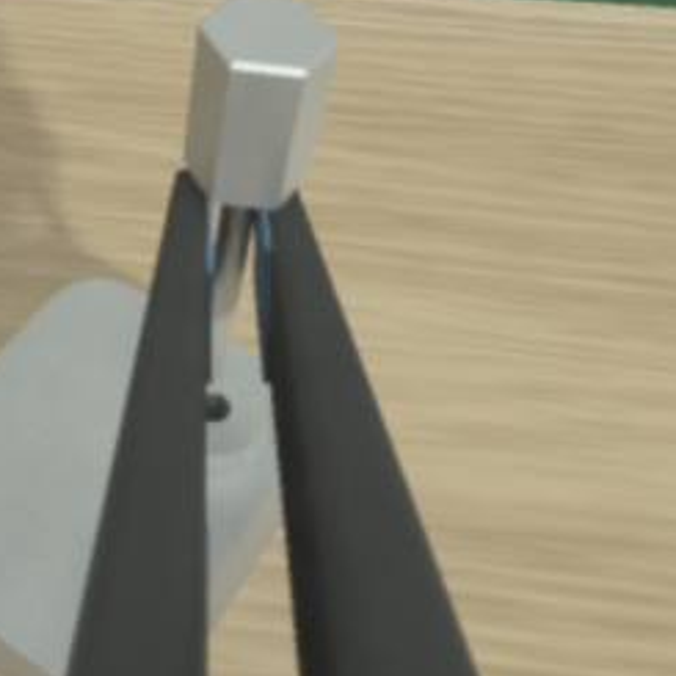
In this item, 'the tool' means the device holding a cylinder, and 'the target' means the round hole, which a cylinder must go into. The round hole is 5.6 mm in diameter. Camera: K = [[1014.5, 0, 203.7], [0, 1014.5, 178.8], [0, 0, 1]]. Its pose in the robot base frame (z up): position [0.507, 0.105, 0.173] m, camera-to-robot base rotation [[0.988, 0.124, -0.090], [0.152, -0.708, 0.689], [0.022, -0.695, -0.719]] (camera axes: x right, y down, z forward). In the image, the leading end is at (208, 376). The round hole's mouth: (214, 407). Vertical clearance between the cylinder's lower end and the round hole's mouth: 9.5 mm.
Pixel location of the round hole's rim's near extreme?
(213, 422)
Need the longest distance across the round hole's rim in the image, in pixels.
34 px
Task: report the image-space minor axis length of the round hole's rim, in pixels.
30 px
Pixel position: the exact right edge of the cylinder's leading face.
(223, 377)
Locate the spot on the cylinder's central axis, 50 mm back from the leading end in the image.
(250, 142)
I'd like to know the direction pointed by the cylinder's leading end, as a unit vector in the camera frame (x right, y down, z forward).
[-0.10, 0.70, 0.71]
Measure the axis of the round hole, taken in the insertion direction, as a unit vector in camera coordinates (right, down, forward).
[-0.02, 0.69, 0.72]
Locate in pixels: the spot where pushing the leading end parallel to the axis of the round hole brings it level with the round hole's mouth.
(207, 408)
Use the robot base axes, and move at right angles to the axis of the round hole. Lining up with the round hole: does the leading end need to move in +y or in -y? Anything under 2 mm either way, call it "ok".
ok
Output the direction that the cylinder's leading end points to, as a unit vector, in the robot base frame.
[-0.07, -0.02, -1.00]
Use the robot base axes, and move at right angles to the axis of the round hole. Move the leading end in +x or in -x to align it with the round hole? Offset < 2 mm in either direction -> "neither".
neither
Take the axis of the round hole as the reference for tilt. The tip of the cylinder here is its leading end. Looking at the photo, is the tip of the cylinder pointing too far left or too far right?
It's pointing too far left.
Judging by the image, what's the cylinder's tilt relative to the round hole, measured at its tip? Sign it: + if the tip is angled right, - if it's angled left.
-4°
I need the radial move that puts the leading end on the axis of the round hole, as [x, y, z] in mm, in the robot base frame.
[1.0, 0.4, 0.0]
